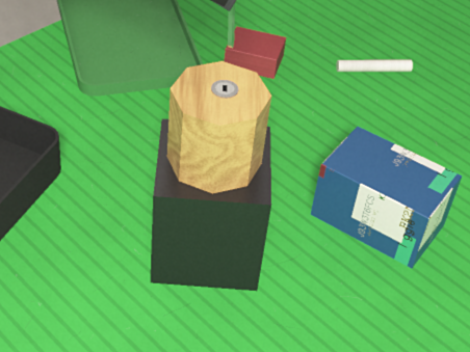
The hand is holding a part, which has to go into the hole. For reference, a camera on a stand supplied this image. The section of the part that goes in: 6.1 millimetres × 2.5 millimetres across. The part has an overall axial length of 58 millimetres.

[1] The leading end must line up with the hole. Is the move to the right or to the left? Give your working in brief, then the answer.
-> Leading end at (231, 46), hole at (224, 88)
Gap along the axis ≈ 32.6 mm
Pushed straight in, it lands at (226, 88)
Its miss has a component of 1.8 px to the right
Scale that way ≈ 1.57 px/mm
Offset = 1.8 / 1.57 = 1.1 mm
Final answer: Left
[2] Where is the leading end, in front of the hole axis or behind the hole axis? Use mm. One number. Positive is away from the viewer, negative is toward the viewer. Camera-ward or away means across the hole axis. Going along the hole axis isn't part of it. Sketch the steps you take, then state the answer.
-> Leading end at (231, 46), hole at (224, 88)
Gap along the axis ≈ 32.6 mm
Pushed straight in, it lands at (226, 88)
Its miss has a component of 0.4 px away from the viewer
Scale that way ≈ 0.99 px/mm
Offset = 0.4 / 0.99 = 0.4 mm
Final answer: 0.4
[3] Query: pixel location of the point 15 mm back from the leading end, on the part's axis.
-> (231, 26)
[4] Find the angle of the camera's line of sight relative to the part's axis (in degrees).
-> 52
